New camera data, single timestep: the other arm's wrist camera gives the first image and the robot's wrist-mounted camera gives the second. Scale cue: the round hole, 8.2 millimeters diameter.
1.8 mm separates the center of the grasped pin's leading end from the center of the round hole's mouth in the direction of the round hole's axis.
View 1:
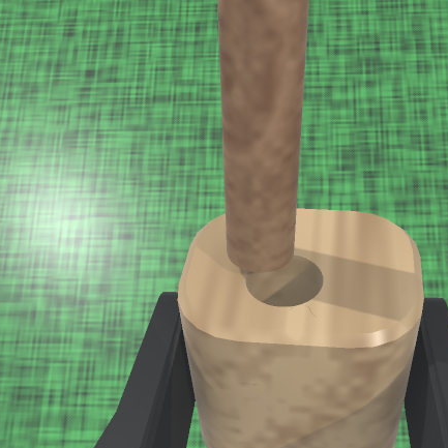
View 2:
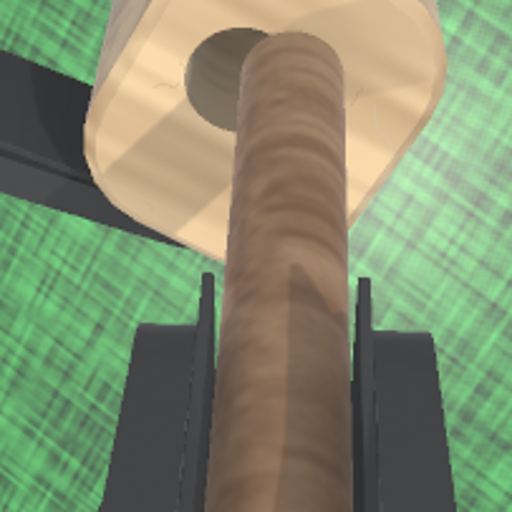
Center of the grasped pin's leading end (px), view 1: [260, 250]
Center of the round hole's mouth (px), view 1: [284, 279]
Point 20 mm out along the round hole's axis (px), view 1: [282, 103]
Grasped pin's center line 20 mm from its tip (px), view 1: [262, 68]
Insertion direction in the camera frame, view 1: [0.01, 0.70, 0.71]
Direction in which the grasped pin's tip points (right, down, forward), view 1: [-0.03, 0.70, 0.71]
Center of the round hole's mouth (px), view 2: [242, 81]
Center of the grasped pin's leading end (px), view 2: [292, 78]
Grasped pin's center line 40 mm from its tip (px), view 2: [280, 470]
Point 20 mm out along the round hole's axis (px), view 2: [233, 229]
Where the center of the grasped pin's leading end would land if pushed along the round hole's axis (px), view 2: [292, 66]
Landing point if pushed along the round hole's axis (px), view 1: [261, 262]
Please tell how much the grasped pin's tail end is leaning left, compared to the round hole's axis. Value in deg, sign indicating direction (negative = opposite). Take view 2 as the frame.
1
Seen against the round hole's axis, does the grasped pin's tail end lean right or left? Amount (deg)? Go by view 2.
Left, 1°
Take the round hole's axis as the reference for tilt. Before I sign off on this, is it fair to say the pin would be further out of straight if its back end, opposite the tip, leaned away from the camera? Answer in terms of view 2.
Yes
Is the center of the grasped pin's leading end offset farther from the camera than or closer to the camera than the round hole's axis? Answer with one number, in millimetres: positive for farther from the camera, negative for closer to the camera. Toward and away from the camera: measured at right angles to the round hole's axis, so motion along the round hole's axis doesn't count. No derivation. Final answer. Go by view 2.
-1.2
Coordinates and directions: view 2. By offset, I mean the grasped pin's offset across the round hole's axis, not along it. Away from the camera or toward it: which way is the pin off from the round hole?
toward
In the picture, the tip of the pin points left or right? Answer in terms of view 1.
left
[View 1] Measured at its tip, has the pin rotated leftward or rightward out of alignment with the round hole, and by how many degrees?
Leftward, 3°
